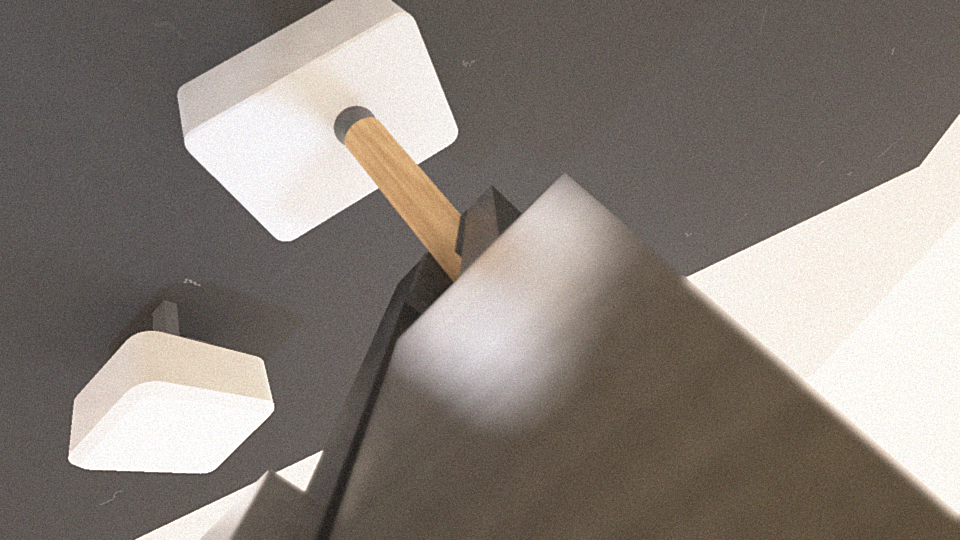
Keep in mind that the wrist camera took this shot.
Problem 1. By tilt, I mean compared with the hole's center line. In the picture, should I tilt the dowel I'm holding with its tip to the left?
No

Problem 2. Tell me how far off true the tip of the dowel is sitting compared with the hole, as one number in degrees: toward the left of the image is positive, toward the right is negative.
11°

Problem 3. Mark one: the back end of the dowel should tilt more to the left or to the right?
left

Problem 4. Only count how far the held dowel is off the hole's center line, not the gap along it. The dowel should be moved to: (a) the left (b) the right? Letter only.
a

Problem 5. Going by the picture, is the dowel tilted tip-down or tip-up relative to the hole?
tip-up

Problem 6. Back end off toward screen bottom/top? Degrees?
Toward screen bottom, 17°
